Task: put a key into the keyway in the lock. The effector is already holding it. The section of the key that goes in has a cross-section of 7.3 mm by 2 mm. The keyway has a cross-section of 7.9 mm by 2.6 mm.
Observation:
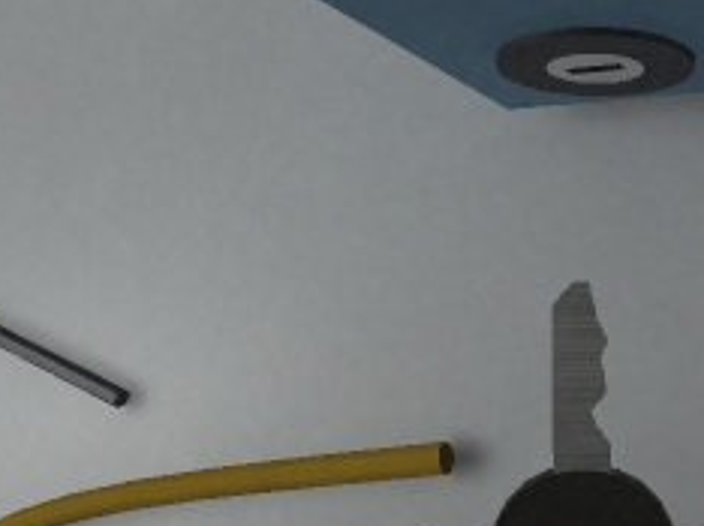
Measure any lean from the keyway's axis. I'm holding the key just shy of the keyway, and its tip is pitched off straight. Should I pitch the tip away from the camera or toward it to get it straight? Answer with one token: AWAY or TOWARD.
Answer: AWAY

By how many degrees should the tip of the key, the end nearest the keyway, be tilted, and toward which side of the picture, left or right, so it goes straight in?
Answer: 2° to the right

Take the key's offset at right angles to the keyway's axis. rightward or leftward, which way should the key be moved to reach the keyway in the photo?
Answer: rightward

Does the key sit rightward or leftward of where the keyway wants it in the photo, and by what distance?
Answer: Leftward, 1 mm

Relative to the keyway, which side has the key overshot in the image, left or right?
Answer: Left

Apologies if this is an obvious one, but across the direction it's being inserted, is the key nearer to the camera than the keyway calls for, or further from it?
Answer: nearer
